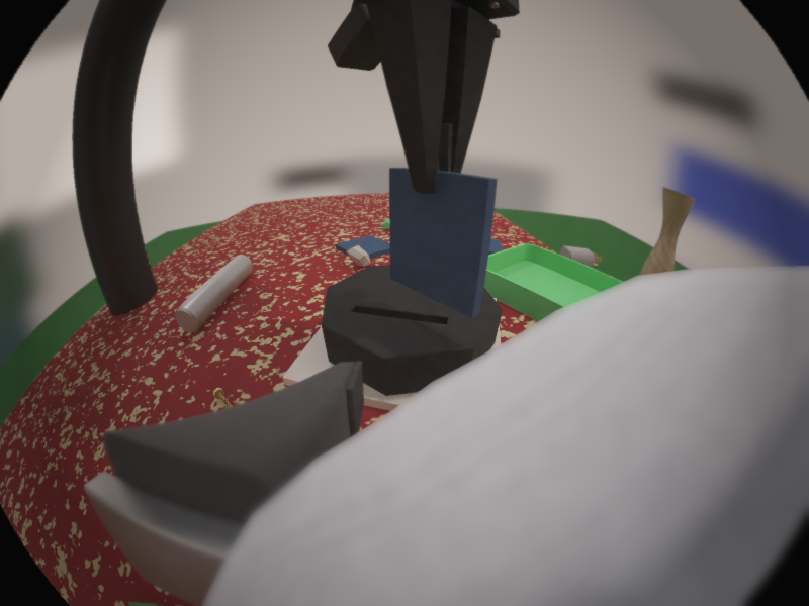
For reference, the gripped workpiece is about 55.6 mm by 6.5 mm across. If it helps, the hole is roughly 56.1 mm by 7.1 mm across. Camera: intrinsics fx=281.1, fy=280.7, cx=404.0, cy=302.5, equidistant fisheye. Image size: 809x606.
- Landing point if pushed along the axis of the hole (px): (429, 323)
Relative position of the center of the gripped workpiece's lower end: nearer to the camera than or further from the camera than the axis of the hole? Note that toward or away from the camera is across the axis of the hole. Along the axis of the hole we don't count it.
Nearer
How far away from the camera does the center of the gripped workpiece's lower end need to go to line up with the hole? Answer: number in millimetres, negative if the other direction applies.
+8.8
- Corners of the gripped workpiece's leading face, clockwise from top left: (390, 278), (398, 275), (479, 313), (471, 318)
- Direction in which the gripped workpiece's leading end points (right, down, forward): [-0.01, 0.86, 0.52]
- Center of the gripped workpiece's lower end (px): (431, 294)
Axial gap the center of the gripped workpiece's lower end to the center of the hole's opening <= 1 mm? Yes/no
No
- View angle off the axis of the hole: 57°
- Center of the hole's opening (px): (398, 314)
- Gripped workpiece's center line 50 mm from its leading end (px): (436, 196)
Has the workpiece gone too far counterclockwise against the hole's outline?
No
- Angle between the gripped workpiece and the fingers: 0°
